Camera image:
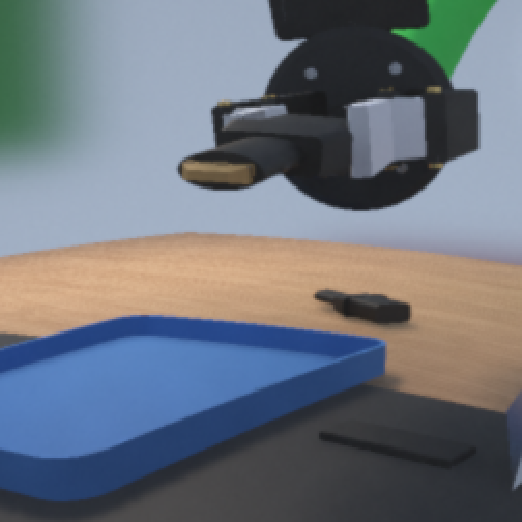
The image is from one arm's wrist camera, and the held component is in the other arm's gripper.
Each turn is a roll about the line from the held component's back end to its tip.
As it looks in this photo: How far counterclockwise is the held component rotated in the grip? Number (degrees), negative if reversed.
-9

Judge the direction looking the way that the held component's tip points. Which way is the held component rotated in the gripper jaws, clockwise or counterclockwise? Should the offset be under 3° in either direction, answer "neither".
counterclockwise
